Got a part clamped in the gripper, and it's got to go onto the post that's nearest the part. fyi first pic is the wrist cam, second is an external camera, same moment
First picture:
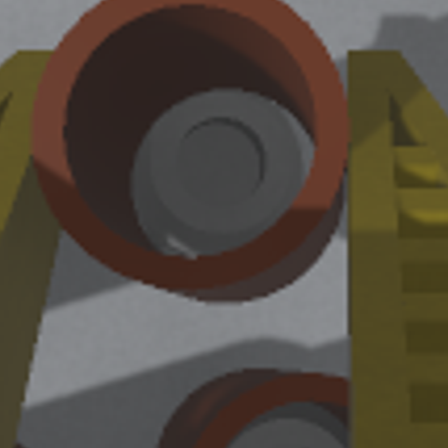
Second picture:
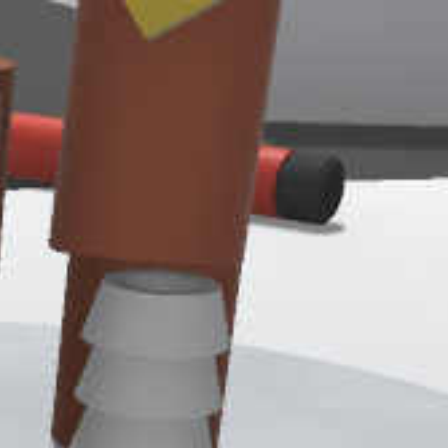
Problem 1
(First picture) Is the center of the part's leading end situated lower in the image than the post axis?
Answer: Yes

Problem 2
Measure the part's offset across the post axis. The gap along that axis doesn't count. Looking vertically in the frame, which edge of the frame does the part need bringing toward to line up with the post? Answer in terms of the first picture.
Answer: The top edge

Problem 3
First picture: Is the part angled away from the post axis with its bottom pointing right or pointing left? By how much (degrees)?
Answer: 8° right
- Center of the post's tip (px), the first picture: (221, 162)
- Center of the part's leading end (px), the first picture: (226, 183)
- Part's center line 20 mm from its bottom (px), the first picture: (211, 160)
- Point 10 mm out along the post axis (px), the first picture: (231, 150)
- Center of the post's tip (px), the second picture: (161, 282)
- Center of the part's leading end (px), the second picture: (144, 257)
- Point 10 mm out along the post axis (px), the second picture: (174, 177)
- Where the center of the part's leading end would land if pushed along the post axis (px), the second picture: (141, 280)
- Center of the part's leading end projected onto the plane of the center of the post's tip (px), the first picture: (224, 186)
